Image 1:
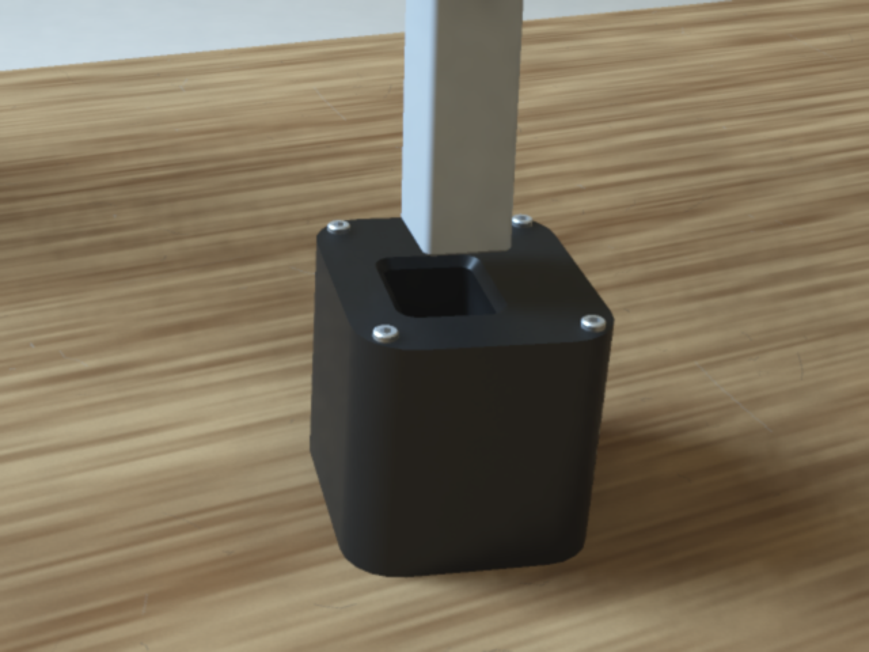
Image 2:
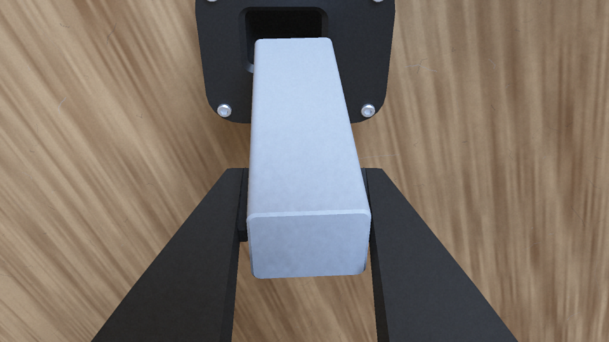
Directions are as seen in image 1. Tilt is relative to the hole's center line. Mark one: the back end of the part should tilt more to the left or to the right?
right
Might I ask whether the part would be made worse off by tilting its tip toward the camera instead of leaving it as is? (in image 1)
Yes
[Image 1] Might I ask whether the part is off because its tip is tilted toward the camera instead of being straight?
Yes
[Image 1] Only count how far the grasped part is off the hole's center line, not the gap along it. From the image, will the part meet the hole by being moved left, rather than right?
Yes
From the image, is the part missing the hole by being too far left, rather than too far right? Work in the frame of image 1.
No
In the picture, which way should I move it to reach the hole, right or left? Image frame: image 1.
left
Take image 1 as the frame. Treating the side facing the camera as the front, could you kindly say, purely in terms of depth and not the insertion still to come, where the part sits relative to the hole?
Behind it
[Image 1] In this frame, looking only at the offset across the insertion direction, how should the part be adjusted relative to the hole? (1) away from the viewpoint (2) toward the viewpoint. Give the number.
2
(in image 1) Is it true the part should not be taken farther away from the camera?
Yes
